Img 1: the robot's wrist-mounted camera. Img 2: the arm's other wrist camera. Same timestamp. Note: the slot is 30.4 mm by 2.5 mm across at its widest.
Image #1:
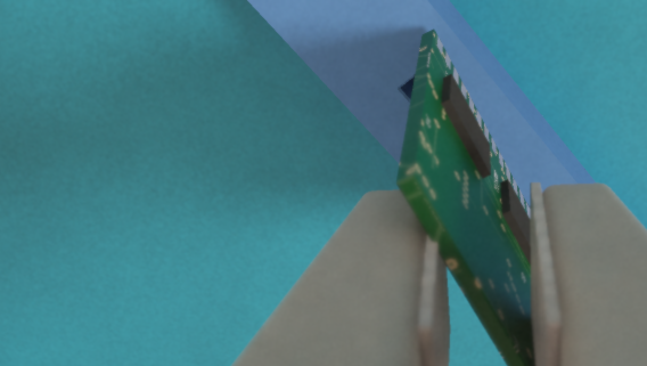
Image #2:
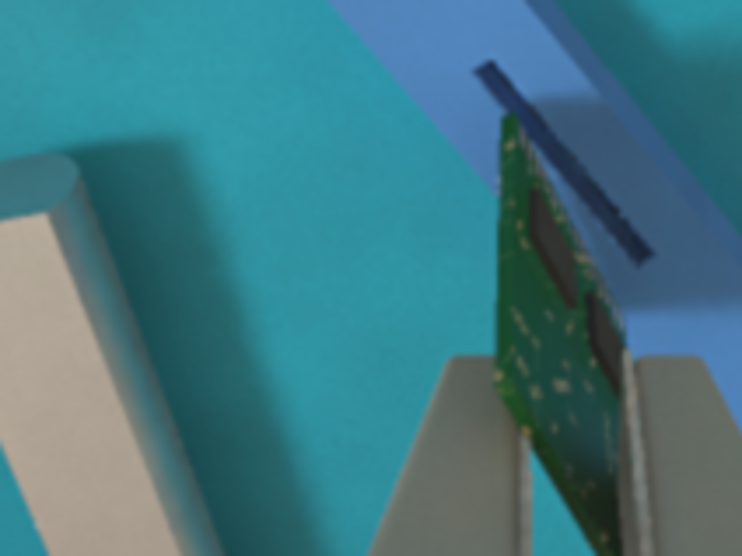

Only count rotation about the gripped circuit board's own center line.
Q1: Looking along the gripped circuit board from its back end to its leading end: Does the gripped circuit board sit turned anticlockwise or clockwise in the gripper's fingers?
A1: Anticlockwise

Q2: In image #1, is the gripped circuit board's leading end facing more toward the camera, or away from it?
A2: Away

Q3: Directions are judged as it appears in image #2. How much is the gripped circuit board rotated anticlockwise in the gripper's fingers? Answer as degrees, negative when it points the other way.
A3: 25
